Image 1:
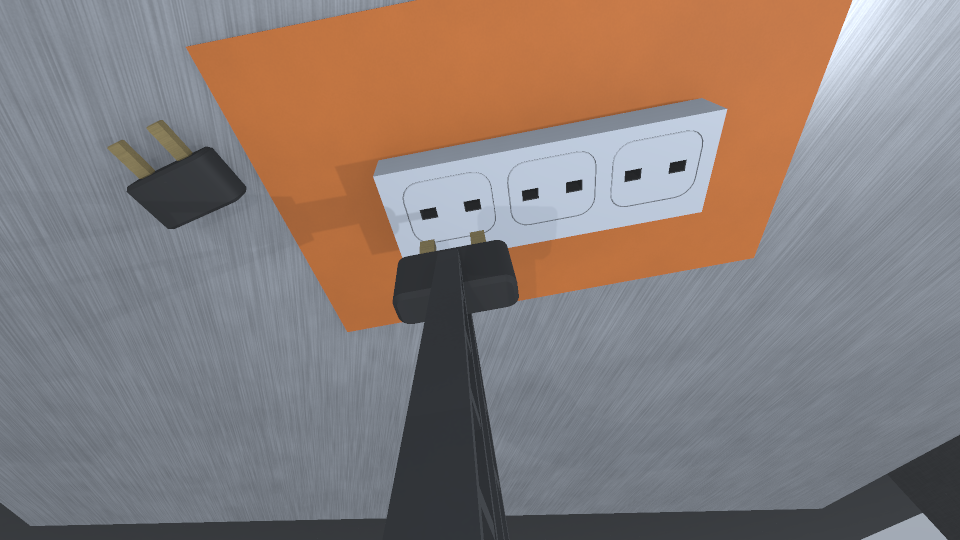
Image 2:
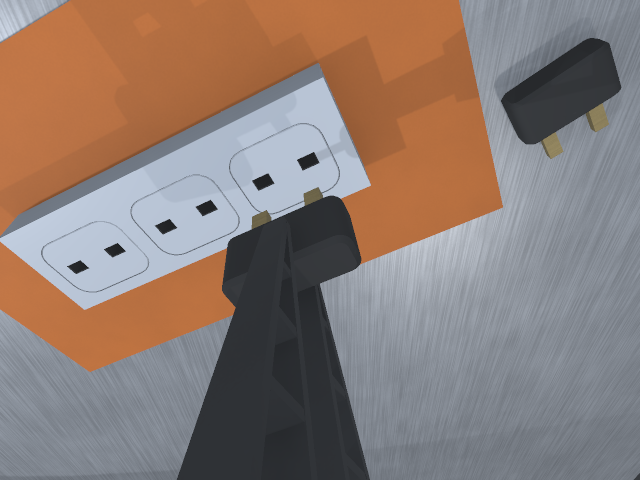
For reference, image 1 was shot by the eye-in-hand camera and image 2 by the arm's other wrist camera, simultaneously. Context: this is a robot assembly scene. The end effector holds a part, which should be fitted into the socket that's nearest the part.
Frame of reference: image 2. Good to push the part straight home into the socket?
Yes. It's lined up and straight, so guide it straight in.
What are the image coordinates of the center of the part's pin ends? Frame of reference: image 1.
[452, 239]
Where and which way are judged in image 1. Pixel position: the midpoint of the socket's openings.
[450, 209]
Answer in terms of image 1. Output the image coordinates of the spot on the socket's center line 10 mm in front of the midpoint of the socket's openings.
[451, 219]
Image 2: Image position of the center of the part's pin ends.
[287, 205]
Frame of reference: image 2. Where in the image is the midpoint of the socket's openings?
[285, 171]
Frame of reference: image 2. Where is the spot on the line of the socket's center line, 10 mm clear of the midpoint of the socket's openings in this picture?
[286, 183]
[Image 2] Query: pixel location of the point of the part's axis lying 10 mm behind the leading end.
[288, 219]
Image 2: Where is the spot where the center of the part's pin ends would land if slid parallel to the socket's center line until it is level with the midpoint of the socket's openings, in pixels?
[285, 171]
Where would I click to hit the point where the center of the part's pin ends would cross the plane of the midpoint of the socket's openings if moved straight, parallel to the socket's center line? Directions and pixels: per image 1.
[450, 209]
